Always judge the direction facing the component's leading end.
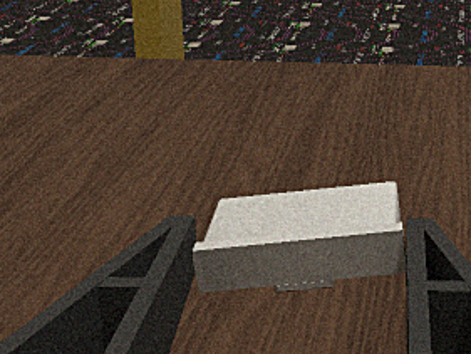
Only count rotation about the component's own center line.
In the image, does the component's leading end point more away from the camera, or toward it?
Away
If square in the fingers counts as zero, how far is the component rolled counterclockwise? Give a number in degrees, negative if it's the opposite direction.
-7
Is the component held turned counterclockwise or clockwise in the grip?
Clockwise
